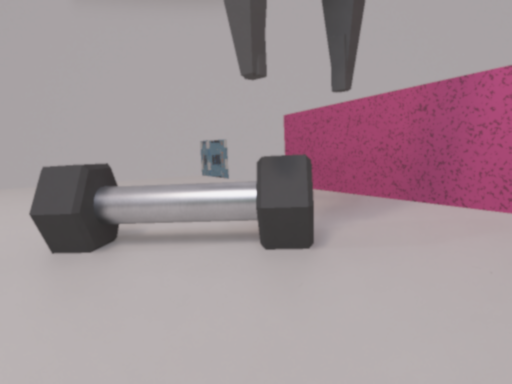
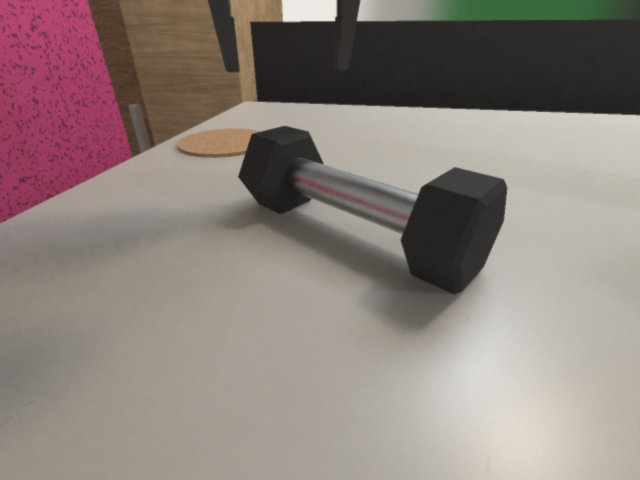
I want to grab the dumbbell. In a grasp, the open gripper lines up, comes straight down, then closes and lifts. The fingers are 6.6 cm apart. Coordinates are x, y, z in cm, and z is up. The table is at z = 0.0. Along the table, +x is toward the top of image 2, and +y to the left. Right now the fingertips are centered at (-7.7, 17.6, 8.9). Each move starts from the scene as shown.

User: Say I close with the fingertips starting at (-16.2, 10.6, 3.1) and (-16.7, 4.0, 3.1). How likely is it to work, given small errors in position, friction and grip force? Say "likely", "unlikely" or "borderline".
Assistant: unlikely

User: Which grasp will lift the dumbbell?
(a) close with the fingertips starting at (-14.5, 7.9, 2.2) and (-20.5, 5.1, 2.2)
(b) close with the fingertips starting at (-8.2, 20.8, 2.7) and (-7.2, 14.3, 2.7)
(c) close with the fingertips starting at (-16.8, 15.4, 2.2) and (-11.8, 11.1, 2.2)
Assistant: (c)

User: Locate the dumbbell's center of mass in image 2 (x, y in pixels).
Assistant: (353, 194)

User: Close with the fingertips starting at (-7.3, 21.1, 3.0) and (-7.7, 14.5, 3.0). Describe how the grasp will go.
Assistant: It slips out as the fingers close.

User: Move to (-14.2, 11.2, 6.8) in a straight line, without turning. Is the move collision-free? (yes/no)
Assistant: yes

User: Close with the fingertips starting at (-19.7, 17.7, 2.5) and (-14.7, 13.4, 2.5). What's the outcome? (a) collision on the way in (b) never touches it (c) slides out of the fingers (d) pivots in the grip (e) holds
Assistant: a

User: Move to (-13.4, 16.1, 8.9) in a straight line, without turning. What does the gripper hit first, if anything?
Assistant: Nothing

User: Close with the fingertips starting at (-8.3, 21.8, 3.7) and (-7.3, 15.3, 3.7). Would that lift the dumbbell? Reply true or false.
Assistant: false

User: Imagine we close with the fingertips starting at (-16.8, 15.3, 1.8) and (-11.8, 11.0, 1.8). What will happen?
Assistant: It's held firmly, and lifts cleanly.

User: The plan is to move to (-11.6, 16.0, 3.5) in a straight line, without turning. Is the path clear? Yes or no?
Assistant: No
